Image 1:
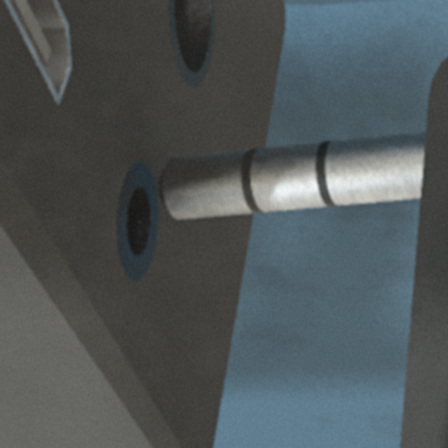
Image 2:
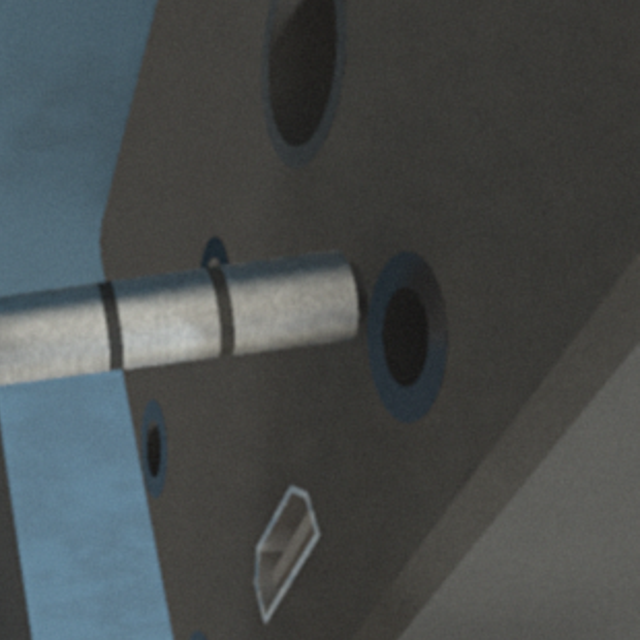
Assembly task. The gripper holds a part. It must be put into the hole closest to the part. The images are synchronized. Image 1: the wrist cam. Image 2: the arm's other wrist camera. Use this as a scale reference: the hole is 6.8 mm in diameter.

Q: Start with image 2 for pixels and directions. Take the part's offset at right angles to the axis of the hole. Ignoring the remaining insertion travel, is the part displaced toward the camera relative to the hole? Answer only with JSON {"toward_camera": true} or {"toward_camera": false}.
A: {"toward_camera": false}
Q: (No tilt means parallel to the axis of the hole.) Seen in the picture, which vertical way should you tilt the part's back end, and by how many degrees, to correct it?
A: Up, 8°
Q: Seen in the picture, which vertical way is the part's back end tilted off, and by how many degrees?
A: Down, 8°
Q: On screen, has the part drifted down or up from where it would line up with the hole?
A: Up
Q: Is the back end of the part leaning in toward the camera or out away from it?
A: away
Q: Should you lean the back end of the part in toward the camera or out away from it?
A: toward
